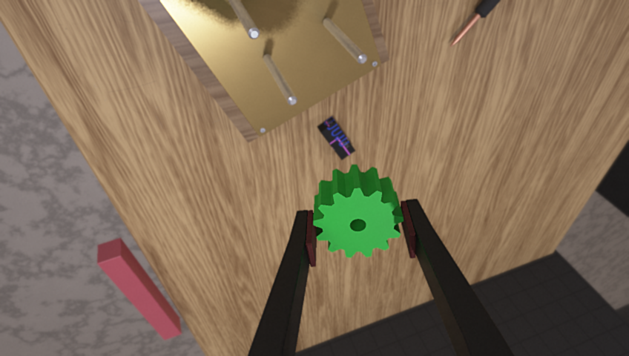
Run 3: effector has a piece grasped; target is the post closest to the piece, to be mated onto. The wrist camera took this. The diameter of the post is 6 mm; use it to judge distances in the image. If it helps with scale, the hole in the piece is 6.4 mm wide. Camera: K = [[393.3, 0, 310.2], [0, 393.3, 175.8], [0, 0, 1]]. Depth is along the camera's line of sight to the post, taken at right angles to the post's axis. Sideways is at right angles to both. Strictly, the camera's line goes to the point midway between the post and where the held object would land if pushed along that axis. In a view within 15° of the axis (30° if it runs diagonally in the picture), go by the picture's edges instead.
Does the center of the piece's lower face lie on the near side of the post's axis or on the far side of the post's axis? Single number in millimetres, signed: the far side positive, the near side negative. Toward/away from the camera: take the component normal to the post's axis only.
-4
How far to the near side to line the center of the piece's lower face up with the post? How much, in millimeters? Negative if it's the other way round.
-4
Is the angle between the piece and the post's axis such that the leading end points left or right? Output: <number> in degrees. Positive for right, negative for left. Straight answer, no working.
14
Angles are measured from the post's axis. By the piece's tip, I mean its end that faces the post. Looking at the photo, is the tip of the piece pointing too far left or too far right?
It's pointing too far right.
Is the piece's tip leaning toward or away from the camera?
It's leaning away from the camera.
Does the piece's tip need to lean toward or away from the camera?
It needs to lean toward the camera.
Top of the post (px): [293, 101]
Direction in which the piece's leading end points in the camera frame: [0.03, -0.54, 0.84]
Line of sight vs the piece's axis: 36 degrees
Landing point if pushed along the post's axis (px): [292, 95]
